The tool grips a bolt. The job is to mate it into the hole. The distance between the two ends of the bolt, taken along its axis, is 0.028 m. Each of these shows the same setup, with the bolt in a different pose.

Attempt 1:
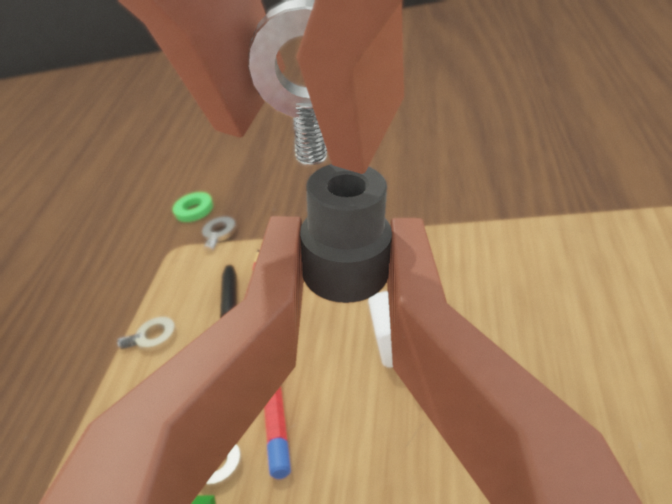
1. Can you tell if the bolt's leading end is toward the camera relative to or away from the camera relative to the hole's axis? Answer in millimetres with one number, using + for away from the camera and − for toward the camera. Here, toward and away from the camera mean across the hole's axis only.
6.3
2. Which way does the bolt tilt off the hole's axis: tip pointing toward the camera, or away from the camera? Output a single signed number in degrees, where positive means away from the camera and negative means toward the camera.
0
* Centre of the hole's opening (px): [346, 183]
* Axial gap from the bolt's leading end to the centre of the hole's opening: 1.7 mm

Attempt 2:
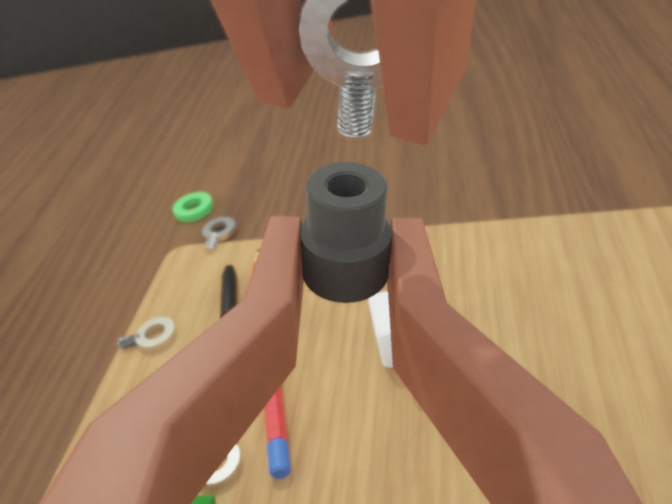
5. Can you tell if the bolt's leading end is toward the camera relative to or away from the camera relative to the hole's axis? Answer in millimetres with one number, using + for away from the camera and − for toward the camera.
2.3
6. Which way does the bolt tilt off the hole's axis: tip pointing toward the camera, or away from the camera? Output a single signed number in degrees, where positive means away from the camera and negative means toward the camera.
4
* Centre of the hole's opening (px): [346, 183]
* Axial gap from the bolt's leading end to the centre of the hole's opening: 10.0 mm

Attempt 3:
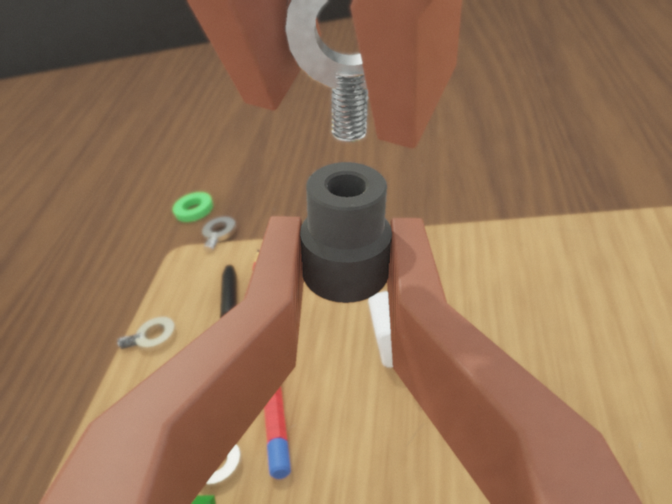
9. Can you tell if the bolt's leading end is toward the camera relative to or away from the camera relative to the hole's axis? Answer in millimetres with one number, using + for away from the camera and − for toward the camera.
-0.2
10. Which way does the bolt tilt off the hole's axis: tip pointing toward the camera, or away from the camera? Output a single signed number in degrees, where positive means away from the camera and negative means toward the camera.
0
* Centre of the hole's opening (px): [346, 183]
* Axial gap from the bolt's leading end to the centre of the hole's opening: 10.5 mm

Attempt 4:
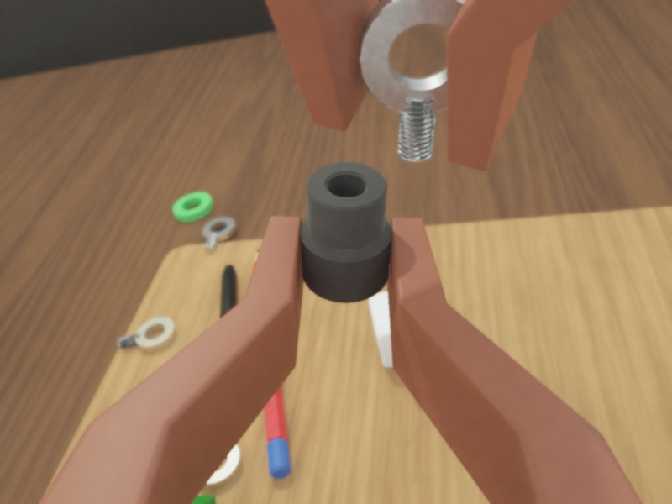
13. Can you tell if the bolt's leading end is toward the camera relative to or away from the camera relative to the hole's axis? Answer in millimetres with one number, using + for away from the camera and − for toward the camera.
1.4
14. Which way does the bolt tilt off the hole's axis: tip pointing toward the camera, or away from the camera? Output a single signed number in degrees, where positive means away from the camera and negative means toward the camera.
1
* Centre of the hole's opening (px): [346, 183]
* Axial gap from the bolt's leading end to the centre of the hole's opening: 6.2 mm

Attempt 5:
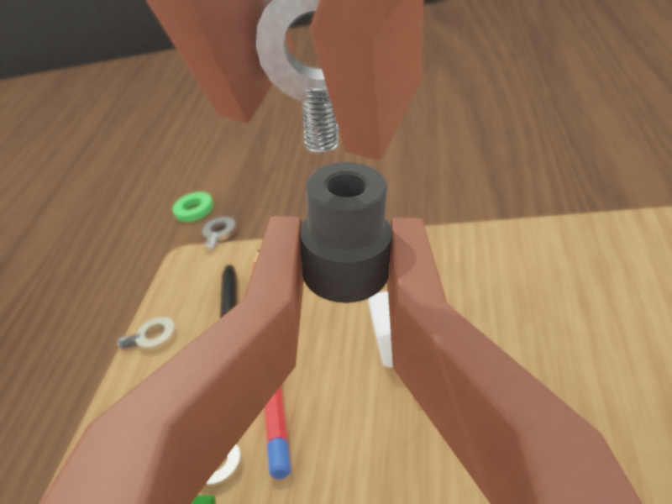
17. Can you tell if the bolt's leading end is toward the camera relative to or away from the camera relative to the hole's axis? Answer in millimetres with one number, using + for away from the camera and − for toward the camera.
1.4
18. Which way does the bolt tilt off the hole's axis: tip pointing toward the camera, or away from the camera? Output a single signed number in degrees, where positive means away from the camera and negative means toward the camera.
0
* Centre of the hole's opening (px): [346, 183]
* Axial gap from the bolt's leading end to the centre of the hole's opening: 7.4 mm

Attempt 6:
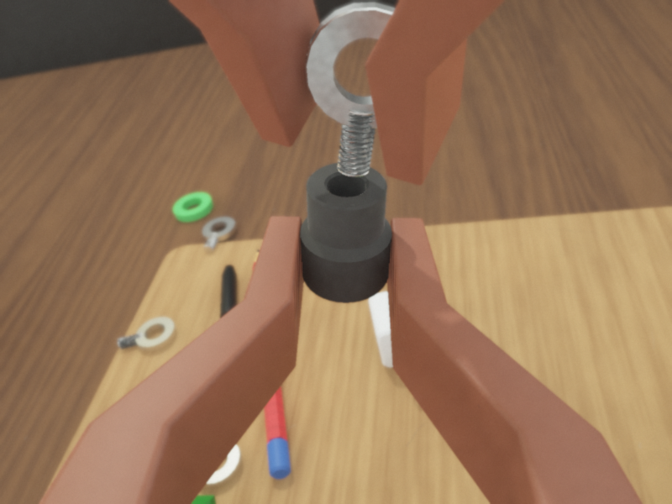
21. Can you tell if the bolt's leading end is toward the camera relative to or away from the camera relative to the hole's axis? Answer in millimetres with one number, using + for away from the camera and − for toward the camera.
0.9
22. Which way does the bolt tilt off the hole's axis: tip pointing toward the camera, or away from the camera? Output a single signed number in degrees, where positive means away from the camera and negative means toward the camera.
-7
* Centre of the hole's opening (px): [346, 183]
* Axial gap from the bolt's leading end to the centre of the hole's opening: 2.4 mm

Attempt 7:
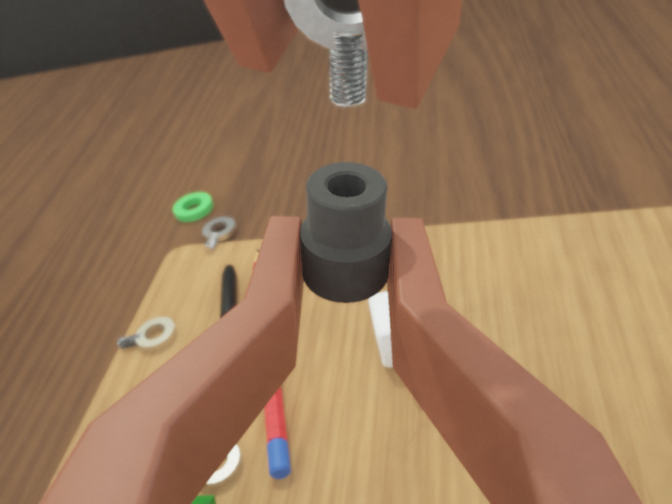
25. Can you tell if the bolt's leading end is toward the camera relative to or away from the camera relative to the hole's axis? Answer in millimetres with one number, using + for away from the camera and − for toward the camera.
0.0
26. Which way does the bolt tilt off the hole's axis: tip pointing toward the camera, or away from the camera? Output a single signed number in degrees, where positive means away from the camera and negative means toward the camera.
0
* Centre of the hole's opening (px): [346, 183]
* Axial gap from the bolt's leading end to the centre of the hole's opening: 16.9 mm

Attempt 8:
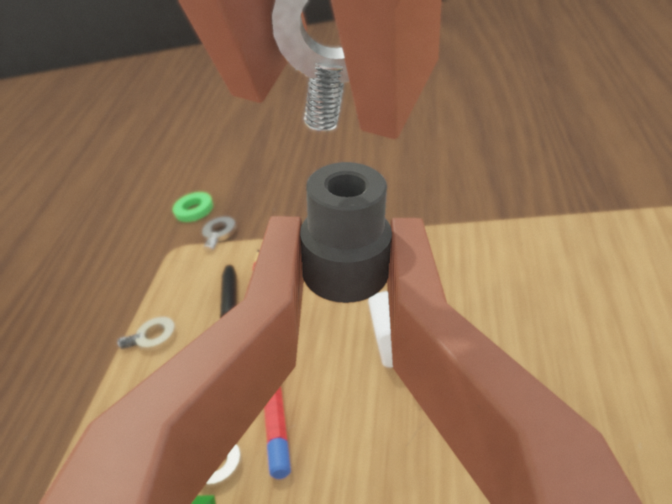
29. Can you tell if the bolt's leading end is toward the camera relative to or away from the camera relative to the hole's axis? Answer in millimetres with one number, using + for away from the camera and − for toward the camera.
3.7
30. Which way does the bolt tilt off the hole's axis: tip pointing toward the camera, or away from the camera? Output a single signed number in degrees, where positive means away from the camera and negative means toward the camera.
2
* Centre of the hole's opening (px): [346, 183]
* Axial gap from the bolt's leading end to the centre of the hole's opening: 10.4 mm
